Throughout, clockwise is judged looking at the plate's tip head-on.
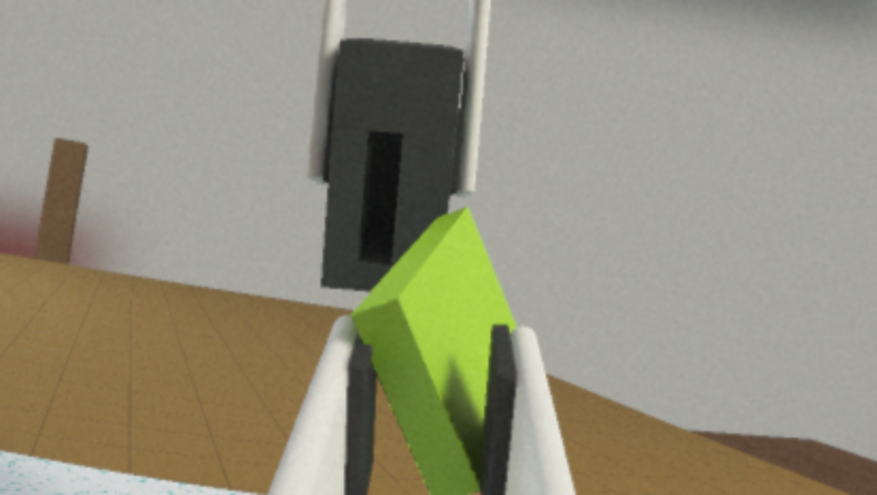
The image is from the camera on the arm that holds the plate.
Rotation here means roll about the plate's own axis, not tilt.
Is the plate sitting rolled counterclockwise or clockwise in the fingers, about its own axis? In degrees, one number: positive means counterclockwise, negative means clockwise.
-26.1
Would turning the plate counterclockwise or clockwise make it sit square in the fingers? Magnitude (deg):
counterclockwise, 26.1 deg
